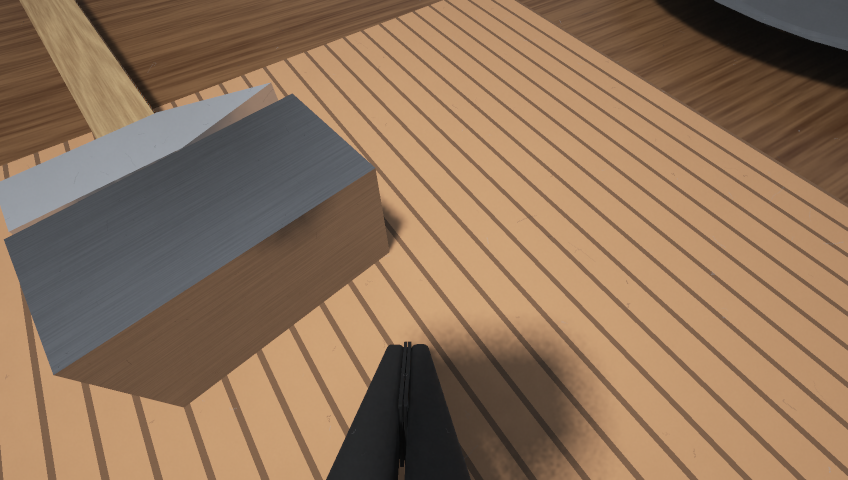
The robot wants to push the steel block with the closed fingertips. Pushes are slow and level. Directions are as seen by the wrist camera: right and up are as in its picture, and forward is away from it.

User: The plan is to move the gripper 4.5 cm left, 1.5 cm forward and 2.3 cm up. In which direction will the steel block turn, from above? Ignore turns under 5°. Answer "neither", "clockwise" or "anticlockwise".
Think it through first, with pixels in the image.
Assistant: The push goes from (408, 366) to (280, 285).
In the image, it goes mostly left.
The center of mass is at (239, 247). Projected to the push's height, it's at (260, 271).
The push's line passes through the center of mass.
Pushing left, through the center of mass, slides it with almost no turn.
Answer: neither

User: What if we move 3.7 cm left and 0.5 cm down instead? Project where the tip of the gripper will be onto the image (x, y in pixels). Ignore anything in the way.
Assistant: (290, 383)

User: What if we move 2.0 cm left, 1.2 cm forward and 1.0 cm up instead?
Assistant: (350, 325)

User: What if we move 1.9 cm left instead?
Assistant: (346, 366)
